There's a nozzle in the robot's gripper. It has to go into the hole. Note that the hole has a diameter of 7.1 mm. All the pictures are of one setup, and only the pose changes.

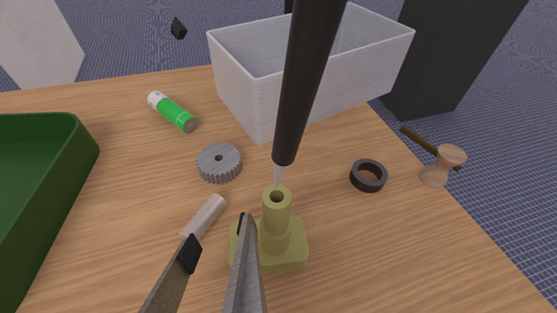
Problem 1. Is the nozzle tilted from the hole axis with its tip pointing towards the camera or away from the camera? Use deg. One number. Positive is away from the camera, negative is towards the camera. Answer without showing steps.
14

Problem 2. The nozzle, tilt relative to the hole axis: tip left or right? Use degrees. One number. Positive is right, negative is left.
-4

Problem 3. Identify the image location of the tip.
[275, 187]

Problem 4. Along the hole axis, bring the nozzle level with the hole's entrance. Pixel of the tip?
[275, 202]

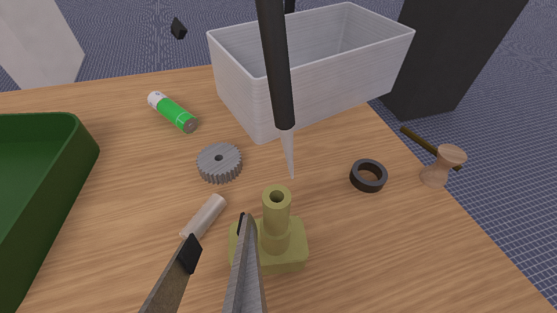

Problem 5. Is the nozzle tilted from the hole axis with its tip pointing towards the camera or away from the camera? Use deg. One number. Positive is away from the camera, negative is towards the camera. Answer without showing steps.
-8

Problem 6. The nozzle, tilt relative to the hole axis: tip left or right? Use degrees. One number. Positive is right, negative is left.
9

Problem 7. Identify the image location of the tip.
[292, 178]

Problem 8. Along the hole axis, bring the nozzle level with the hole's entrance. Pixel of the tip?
[290, 191]

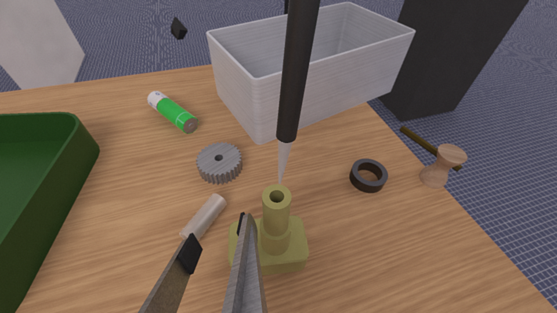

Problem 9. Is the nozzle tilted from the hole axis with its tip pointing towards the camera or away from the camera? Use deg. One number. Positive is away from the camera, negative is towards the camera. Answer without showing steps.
-2

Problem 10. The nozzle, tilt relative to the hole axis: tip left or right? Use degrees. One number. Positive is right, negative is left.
-3

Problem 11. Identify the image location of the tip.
[279, 182]

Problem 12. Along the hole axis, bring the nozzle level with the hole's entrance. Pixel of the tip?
[279, 191]

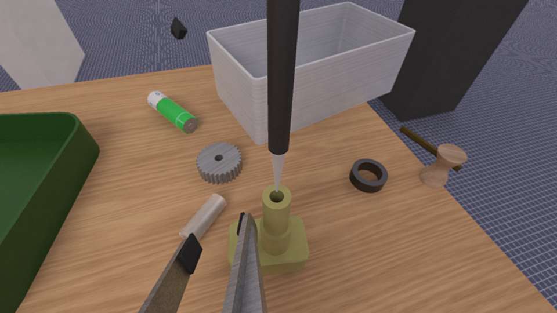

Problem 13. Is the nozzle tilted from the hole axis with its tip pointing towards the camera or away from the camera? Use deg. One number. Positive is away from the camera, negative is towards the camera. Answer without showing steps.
0

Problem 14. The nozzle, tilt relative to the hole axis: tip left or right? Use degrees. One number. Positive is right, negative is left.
0

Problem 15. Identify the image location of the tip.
[276, 190]

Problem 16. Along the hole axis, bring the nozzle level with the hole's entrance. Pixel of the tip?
[276, 196]

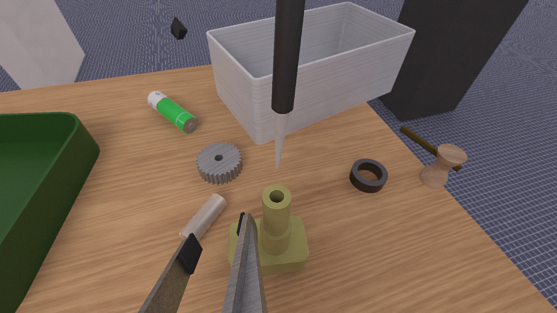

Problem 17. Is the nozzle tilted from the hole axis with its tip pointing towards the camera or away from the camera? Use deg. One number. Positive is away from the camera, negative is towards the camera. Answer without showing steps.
-7

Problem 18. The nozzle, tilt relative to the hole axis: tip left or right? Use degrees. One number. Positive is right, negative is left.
-2

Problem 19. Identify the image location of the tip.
[277, 167]

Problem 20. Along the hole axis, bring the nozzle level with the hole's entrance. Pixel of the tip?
[276, 192]

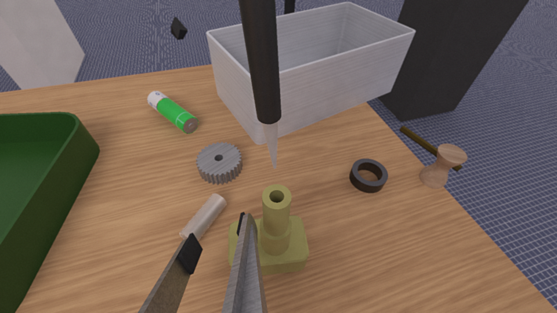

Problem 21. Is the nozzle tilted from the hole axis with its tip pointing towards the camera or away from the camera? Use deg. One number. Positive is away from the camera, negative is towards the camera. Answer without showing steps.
5

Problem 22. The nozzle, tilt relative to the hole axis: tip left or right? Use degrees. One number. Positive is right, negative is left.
4

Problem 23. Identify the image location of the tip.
[274, 167]

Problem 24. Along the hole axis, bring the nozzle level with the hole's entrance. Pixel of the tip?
[274, 196]

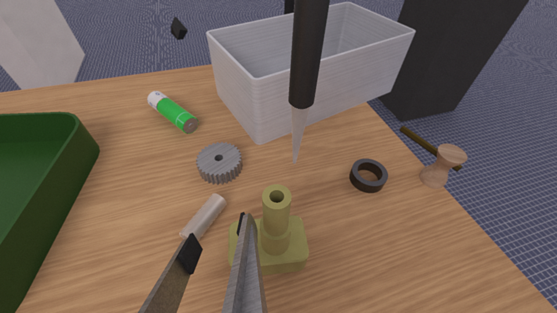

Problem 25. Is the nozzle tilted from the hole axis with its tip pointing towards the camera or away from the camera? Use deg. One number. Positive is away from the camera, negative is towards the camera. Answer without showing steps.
0

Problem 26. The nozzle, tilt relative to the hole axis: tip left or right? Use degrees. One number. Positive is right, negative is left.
0

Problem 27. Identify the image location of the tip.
[294, 162]

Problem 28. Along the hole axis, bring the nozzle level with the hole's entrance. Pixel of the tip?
[290, 200]

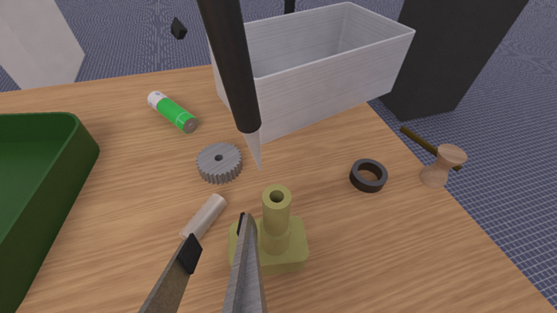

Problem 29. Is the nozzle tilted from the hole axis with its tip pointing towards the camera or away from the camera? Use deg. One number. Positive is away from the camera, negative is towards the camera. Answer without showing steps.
9

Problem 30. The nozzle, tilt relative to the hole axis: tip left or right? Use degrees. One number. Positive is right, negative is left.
5

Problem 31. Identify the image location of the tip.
[260, 169]

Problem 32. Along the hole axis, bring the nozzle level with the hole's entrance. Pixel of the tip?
[261, 199]
